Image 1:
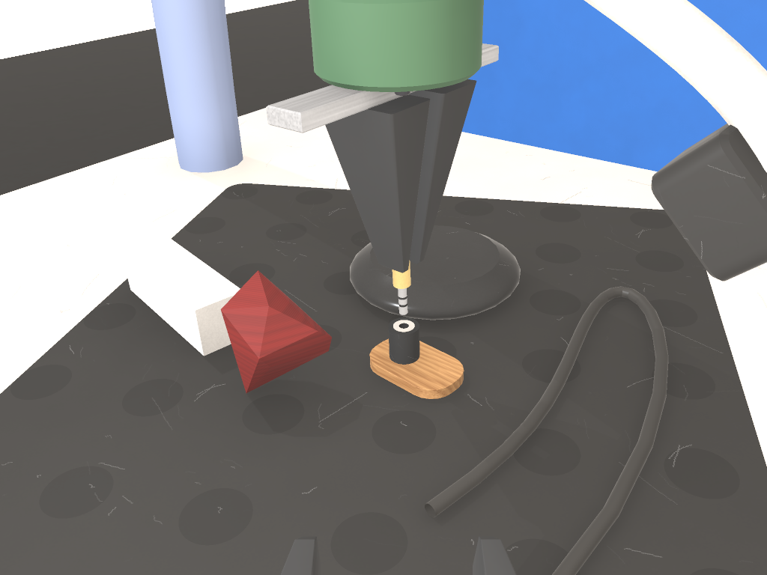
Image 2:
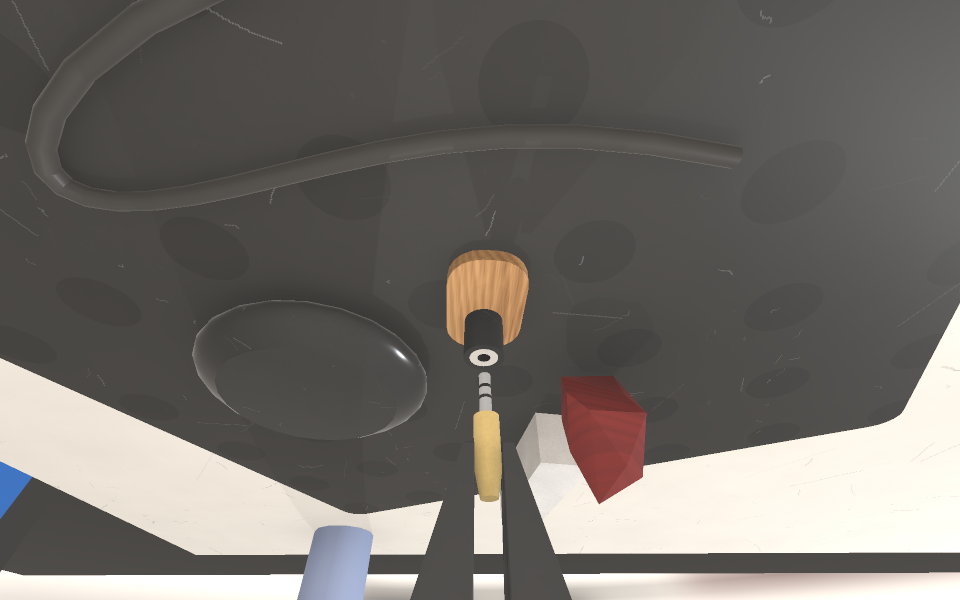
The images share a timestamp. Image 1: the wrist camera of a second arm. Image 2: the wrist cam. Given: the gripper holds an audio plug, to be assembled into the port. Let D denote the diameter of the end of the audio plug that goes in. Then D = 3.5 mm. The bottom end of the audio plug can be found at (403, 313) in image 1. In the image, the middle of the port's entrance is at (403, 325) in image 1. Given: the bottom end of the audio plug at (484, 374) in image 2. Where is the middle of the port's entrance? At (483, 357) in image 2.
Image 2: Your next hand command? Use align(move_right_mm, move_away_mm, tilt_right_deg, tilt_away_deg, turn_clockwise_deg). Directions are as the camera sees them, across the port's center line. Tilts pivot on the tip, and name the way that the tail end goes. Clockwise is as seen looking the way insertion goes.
align(-0.1, 0.0, -2, -1, 0)
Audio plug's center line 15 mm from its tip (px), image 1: (401, 282)
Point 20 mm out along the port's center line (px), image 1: (403, 284)
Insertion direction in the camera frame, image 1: [0.03, 0.86, 0.50]
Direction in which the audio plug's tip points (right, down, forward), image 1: [0.06, 0.86, 0.51]
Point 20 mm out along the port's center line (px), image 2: (484, 416)
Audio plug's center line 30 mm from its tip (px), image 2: (488, 475)
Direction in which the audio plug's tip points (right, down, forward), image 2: [-0.03, -0.72, 0.69]
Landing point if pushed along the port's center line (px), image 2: (484, 357)
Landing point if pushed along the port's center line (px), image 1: (403, 326)
